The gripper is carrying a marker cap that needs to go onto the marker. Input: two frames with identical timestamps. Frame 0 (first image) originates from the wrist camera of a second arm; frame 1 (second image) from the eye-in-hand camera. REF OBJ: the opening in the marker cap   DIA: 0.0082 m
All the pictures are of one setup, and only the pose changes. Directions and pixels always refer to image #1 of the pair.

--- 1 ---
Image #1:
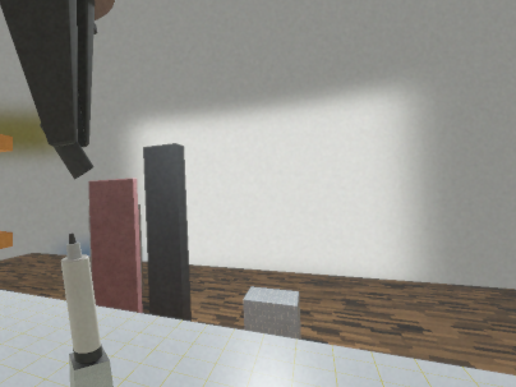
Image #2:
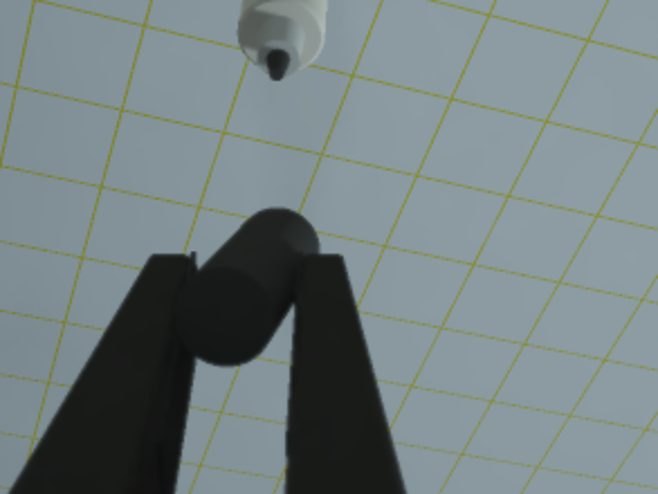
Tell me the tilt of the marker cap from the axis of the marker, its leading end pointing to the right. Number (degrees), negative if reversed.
25
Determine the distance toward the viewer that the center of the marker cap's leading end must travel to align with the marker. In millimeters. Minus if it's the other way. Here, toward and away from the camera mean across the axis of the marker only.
-2.0
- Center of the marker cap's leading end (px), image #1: x=84, y=173
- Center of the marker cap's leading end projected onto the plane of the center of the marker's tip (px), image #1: x=92, y=231

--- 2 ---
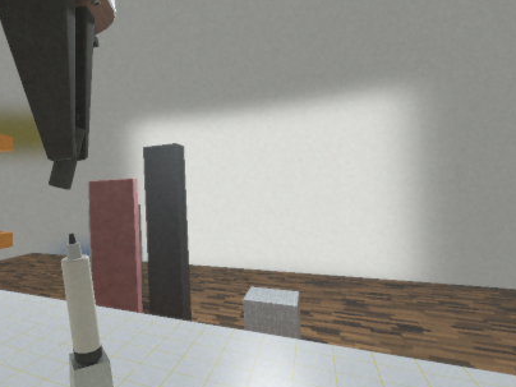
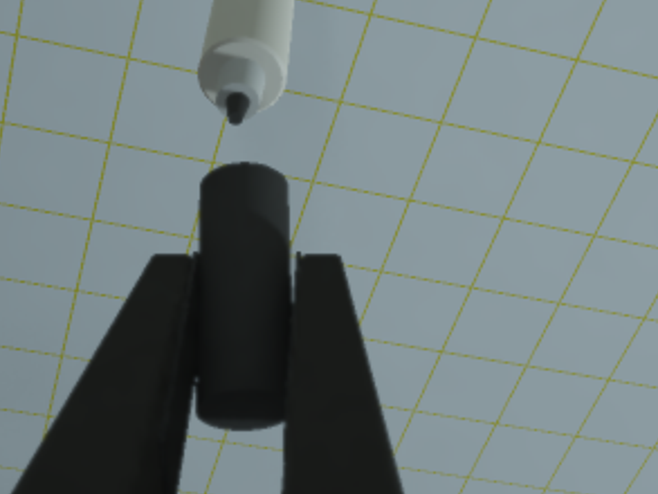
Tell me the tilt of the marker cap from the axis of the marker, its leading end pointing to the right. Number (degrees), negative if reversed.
-21
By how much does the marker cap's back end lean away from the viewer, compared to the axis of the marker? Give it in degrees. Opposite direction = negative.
-6
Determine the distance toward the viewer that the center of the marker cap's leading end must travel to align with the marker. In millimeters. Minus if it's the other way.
5.0
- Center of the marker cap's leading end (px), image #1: x=59, y=187
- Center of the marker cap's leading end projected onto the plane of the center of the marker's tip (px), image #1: x=65, y=233

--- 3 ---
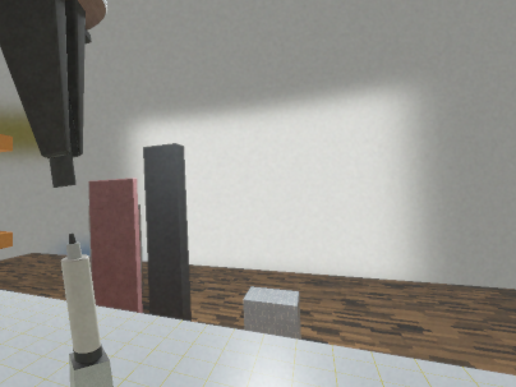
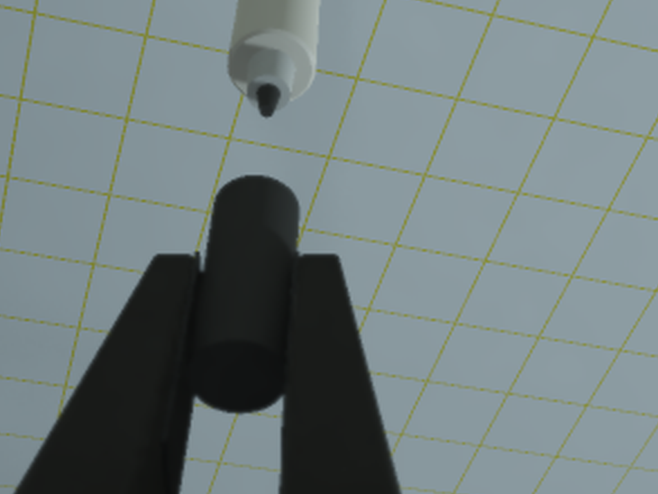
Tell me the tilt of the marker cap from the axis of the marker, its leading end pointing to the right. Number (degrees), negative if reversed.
0
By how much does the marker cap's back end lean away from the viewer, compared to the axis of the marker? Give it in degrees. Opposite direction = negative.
0
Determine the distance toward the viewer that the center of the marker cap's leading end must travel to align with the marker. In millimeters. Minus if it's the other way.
0.2
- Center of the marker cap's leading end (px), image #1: x=64, y=186
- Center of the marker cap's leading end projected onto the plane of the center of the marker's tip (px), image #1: x=71, y=233
